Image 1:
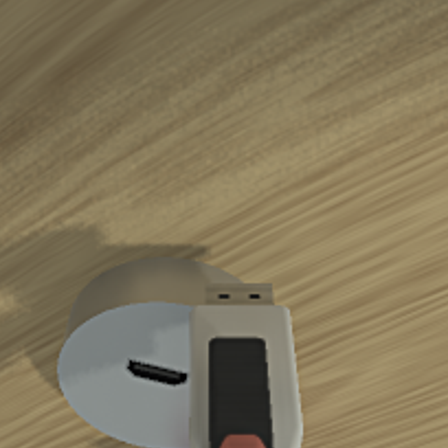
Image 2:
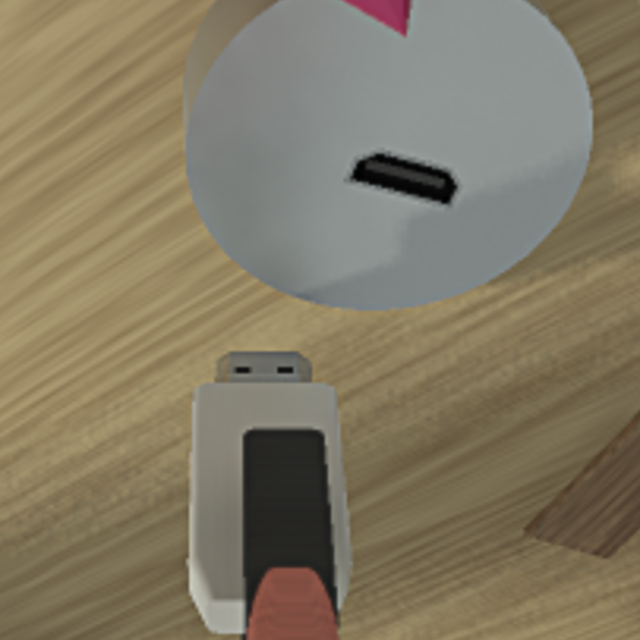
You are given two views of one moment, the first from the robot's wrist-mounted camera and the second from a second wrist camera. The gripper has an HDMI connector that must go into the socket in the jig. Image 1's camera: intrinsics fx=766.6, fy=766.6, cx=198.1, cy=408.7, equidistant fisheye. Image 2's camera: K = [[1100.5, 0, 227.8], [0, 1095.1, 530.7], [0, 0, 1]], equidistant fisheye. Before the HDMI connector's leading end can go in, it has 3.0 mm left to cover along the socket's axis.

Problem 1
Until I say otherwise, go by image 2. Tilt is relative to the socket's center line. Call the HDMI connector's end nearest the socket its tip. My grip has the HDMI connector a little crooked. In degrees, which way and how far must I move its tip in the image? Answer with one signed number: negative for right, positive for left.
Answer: 3.0°
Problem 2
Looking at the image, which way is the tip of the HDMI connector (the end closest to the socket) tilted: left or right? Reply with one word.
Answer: right
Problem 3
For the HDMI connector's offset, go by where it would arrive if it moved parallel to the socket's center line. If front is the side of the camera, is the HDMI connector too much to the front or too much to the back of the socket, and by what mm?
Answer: Too much to the back, 26 mm.
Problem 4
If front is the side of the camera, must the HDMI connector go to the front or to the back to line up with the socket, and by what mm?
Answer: To the front, 26 mm.
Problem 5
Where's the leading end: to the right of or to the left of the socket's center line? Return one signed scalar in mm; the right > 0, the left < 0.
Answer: -25
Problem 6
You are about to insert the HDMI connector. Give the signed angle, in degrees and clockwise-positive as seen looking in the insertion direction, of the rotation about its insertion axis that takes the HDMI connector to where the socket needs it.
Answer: +16.5°
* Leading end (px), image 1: (238, 290)
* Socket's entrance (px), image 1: (156, 373)
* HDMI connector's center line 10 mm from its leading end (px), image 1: (239, 323)
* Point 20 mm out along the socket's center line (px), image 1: (148, 438)
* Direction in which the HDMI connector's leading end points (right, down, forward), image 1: [0.00, -0.77, 0.63]
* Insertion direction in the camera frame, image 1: [0.06, -0.76, 0.64]
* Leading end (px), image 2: (263, 361)
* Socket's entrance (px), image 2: (406, 177)
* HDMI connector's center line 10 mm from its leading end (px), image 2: (264, 409)
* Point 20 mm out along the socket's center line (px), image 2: (436, 268)
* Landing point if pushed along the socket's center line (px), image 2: (261, 348)
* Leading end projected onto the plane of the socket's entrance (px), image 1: (238, 281)
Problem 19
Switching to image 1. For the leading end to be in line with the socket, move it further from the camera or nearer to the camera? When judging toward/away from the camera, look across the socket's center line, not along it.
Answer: Further
